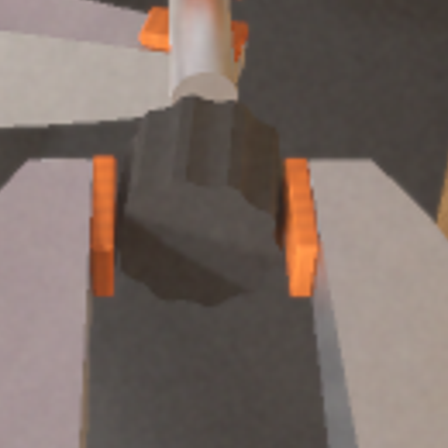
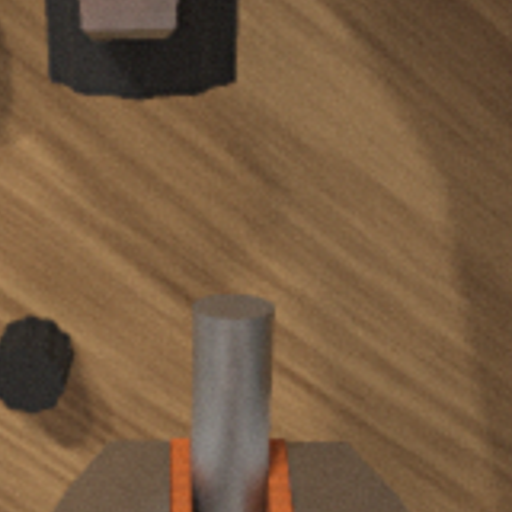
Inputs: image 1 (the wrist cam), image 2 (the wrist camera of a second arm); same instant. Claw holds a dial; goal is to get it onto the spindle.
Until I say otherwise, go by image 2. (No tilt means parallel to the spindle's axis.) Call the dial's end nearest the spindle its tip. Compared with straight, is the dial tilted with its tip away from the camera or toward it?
It's tilted with its tip away from the camera.
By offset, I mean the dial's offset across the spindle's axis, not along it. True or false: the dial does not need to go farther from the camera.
False
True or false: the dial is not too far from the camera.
True
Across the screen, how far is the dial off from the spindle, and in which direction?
9.0 mm to the left
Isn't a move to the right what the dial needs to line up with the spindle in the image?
Yes
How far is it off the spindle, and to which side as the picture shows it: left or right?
9.0 mm to the left
